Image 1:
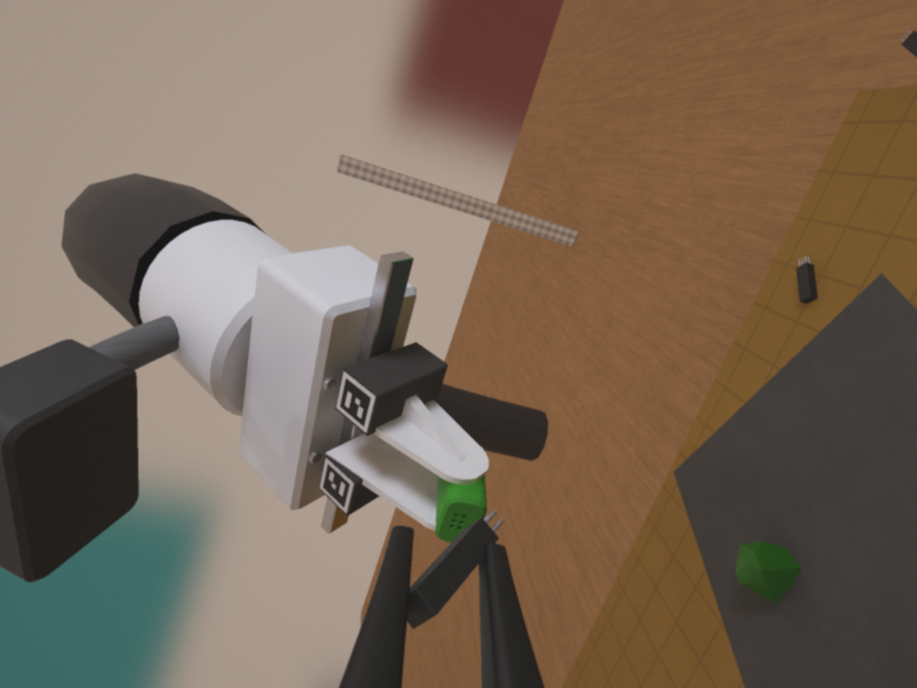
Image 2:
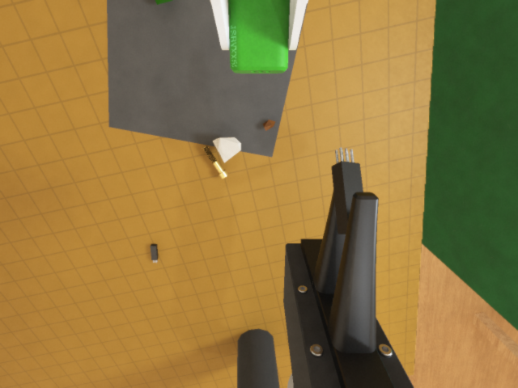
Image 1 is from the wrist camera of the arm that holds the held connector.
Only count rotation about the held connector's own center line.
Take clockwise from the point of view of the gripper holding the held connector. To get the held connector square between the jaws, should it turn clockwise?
No
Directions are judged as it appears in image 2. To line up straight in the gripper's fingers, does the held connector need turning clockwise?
No
